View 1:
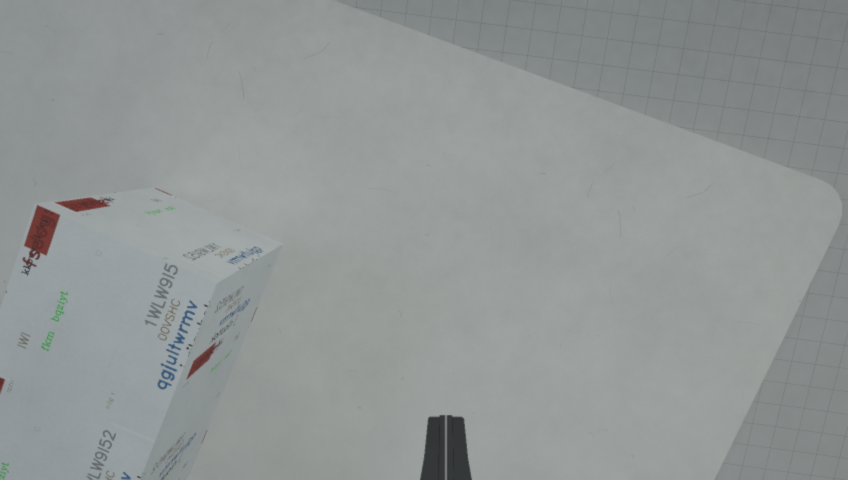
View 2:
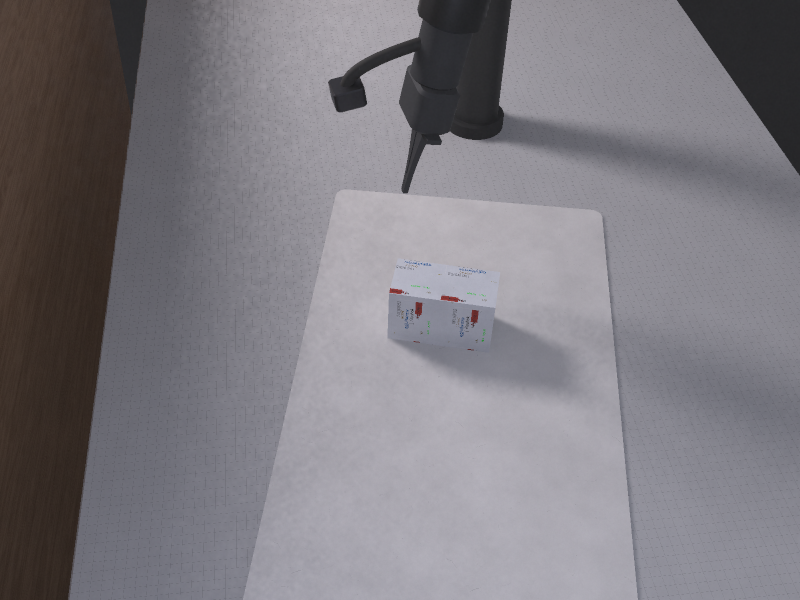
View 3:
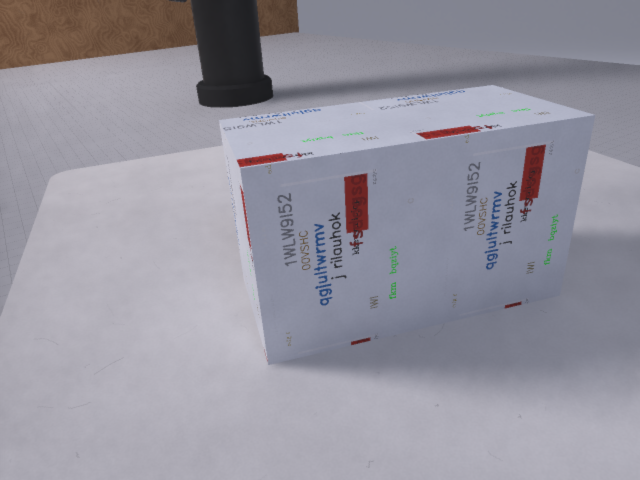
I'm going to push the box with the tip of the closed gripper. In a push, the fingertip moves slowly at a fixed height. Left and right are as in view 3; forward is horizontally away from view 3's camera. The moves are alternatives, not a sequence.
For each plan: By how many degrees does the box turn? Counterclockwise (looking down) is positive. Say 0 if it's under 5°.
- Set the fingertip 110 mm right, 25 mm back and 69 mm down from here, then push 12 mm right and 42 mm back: -18
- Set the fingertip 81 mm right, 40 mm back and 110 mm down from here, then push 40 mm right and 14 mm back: -12
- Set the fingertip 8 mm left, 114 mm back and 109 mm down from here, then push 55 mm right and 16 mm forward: 0
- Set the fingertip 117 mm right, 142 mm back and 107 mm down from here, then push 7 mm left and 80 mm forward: 47
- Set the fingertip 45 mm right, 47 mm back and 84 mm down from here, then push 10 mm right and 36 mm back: 16
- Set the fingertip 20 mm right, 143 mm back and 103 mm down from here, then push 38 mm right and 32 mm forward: 0
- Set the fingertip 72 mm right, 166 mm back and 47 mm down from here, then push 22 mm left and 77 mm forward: -29
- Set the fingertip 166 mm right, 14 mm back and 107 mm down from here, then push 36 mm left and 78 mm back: -19
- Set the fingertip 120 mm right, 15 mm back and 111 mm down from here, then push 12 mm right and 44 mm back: -15
